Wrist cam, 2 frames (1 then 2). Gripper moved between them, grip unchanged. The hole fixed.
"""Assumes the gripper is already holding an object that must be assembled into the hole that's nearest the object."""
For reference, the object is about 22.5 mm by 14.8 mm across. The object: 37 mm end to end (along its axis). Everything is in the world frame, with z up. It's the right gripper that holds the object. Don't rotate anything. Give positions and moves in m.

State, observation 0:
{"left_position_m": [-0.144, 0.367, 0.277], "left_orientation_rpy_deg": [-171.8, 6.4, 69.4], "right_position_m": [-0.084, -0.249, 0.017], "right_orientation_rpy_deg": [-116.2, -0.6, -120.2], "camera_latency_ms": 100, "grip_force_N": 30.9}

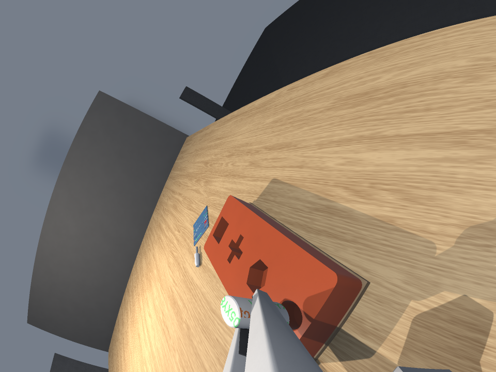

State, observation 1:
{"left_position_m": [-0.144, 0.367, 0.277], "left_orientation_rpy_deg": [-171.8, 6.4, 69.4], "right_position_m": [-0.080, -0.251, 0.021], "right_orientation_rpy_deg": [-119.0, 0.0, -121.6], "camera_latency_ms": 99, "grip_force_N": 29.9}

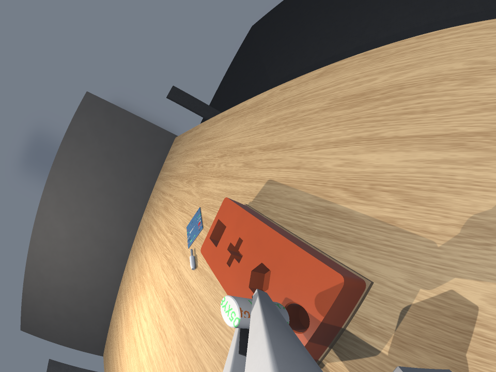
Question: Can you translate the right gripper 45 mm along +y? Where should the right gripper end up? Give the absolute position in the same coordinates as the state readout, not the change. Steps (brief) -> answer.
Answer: Now at [-0.080, -0.251, 0.021]
Move by [0.000, 0.045, 0.000]
x: -0.080 + 0.000 = -0.080
y: -0.251 + 0.045 = -0.206
z: 0.021 + 0.000 = 0.021
Answer: [-0.080, -0.206, 0.021]
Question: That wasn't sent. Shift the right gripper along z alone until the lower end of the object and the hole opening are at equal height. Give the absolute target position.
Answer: [-0.080, -0.251, 0.004]
